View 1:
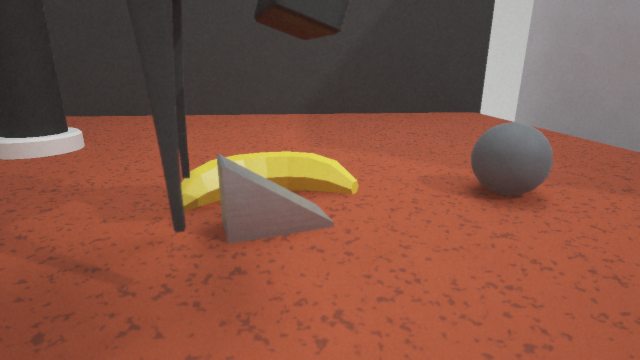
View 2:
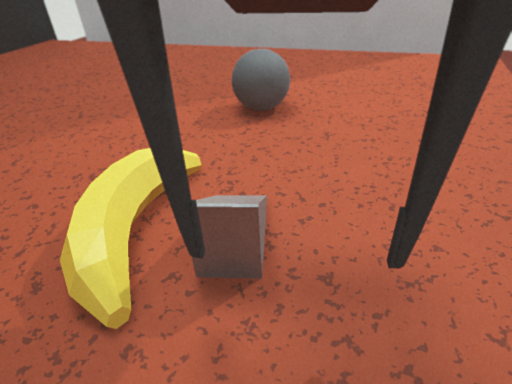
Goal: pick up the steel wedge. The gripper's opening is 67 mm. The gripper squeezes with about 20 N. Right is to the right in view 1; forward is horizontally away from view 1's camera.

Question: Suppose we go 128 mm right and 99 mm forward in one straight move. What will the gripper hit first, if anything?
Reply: The steel wedge
